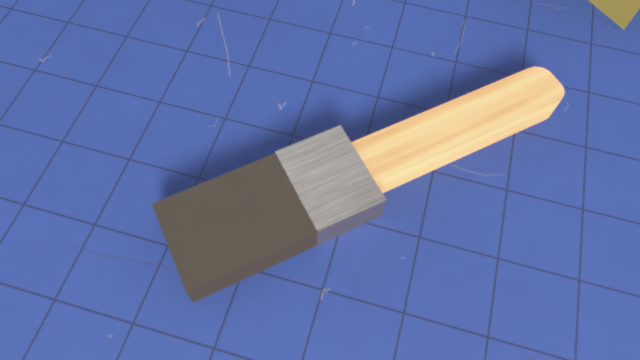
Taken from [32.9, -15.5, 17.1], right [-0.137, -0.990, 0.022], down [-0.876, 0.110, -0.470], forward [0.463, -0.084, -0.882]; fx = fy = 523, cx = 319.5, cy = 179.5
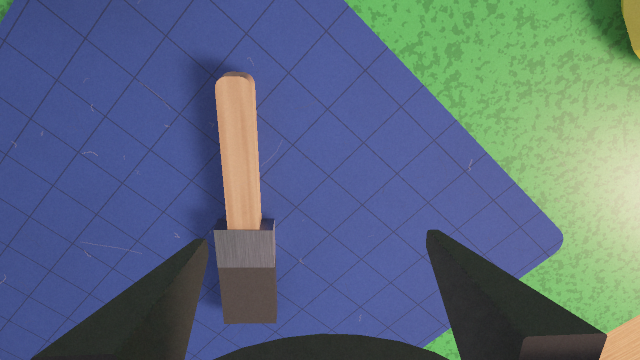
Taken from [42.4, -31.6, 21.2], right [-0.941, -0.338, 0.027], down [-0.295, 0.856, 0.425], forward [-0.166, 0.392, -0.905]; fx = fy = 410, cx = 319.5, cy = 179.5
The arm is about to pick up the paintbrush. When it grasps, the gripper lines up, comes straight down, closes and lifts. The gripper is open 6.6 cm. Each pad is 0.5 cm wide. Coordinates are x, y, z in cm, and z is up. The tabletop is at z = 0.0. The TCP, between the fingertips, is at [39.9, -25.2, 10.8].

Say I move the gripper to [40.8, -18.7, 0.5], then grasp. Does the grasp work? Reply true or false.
true
